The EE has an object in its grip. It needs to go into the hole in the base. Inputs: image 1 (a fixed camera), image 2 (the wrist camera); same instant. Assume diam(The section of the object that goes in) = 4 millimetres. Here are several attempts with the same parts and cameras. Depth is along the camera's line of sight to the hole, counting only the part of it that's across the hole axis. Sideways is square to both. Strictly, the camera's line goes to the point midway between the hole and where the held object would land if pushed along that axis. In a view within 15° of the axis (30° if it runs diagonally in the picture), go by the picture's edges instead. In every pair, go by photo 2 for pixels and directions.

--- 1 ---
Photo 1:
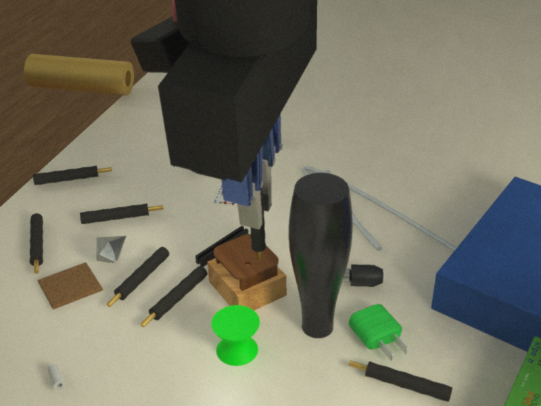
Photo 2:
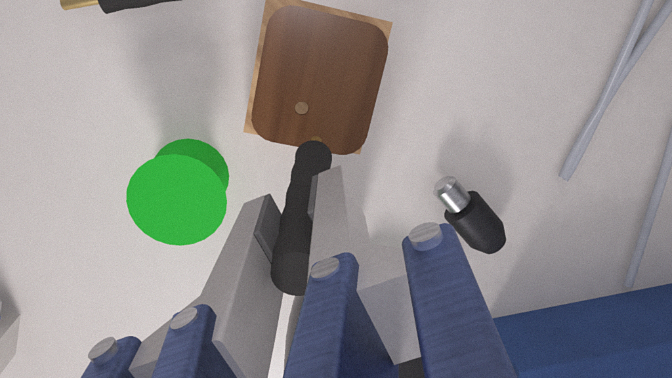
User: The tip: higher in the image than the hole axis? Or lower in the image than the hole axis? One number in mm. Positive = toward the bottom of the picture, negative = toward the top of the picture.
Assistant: +9.1
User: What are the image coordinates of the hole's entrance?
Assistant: (301, 108)
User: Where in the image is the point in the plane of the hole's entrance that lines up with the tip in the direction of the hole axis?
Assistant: (314, 135)
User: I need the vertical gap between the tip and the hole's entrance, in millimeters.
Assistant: 8.6 mm

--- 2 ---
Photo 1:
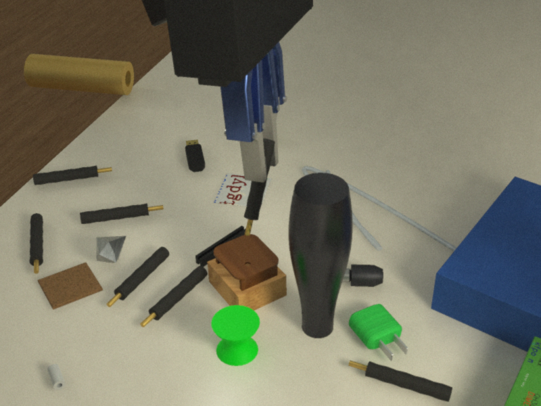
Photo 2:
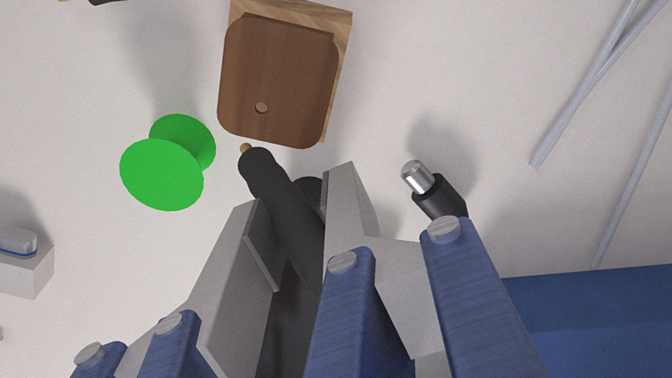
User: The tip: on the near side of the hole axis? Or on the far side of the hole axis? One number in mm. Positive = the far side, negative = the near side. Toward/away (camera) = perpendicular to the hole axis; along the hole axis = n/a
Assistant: +1.0
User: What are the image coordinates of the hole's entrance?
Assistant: (261, 108)
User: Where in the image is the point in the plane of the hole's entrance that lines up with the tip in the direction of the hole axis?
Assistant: (261, 111)
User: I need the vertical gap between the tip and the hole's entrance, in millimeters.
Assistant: 29.3 mm

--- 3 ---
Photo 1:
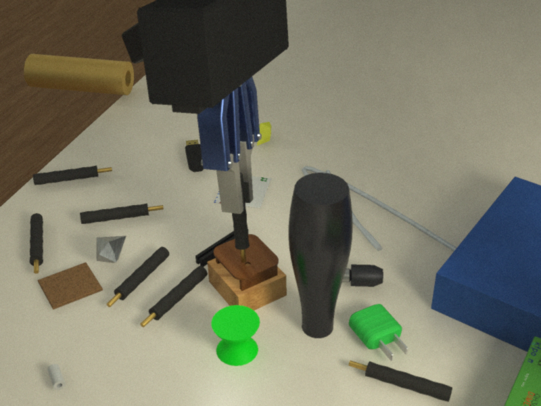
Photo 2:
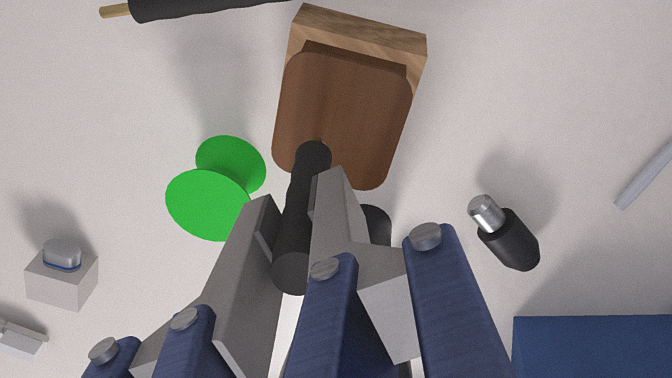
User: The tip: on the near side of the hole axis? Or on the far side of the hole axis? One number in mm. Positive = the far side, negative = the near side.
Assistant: -2.3
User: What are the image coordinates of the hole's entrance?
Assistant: (320, 147)
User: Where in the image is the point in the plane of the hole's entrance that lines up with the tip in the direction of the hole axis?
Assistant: (316, 139)
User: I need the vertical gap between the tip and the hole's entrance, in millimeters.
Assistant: 1.3 mm
